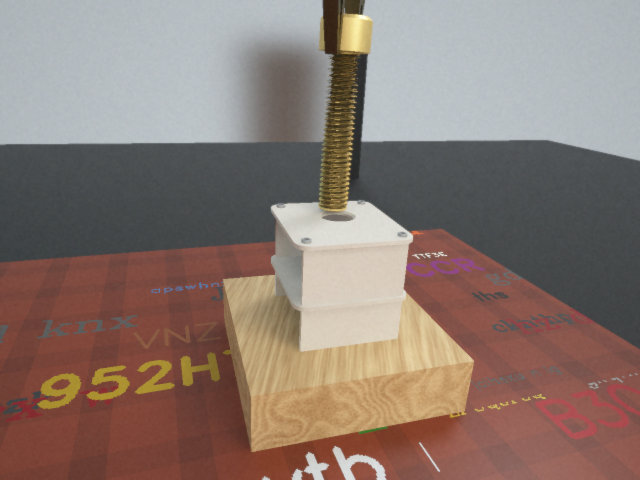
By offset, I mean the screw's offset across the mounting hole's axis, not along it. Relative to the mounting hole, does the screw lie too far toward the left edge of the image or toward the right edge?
It lies too far toward the left edge.
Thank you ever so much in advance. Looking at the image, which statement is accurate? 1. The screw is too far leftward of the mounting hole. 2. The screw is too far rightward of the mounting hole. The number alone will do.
1
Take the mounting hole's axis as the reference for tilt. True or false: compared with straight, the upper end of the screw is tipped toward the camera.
False
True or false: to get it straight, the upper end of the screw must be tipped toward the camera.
True
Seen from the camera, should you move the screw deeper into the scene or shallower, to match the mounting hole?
Shallower
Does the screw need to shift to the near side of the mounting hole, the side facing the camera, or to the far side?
near
